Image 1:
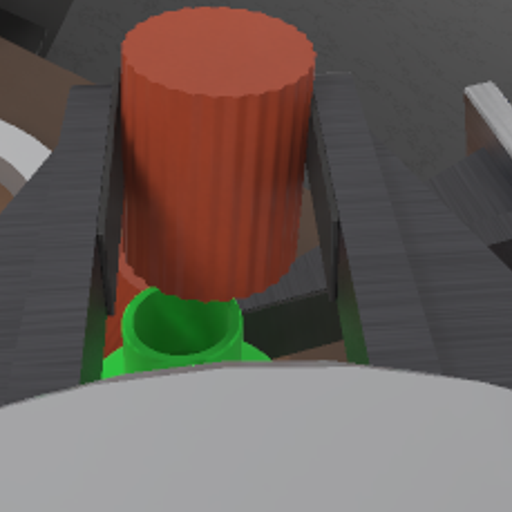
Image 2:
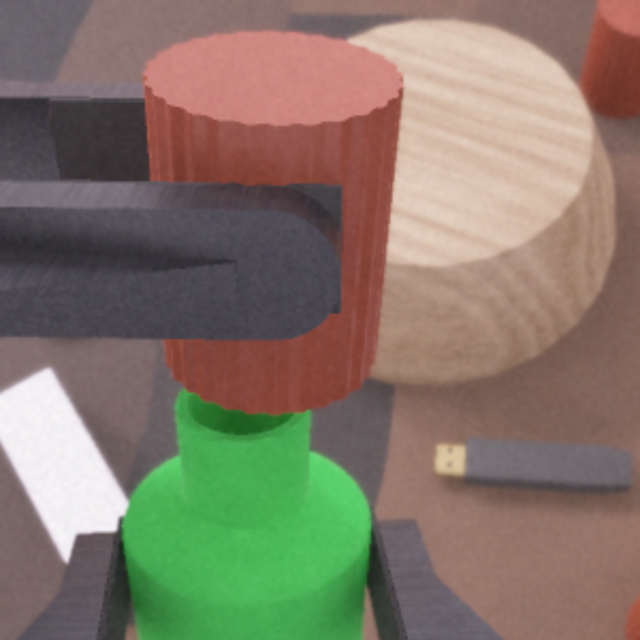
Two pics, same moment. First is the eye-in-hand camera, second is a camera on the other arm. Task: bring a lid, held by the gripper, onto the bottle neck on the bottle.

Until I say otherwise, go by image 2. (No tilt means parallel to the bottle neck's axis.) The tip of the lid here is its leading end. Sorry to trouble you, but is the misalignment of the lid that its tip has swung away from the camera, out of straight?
Yes
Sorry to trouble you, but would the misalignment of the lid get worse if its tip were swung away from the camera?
Yes
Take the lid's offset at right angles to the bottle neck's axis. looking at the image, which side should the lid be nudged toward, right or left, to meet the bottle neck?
left
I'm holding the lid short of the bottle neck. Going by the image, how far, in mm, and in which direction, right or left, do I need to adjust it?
3.1 mm, left
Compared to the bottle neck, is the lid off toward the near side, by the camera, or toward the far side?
Toward the near side, 4.0 mm.
